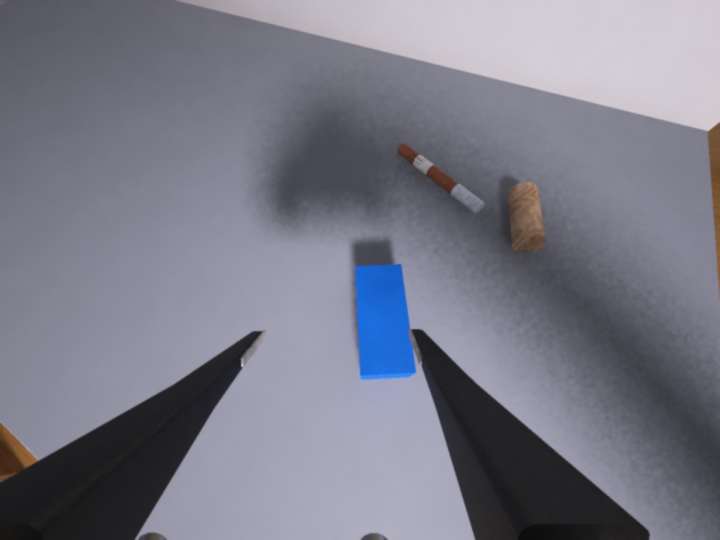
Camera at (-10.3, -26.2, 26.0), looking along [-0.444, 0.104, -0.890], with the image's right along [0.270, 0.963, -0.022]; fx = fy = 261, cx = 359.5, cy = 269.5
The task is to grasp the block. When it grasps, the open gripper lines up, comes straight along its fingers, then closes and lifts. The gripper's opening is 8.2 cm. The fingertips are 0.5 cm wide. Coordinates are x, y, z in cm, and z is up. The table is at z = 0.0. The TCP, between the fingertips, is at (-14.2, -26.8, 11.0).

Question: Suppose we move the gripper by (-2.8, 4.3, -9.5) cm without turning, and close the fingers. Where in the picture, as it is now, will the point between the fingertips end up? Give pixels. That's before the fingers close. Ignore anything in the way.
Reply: (383, 316)

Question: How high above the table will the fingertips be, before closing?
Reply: 1.5 cm

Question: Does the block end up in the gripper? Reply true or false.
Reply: true
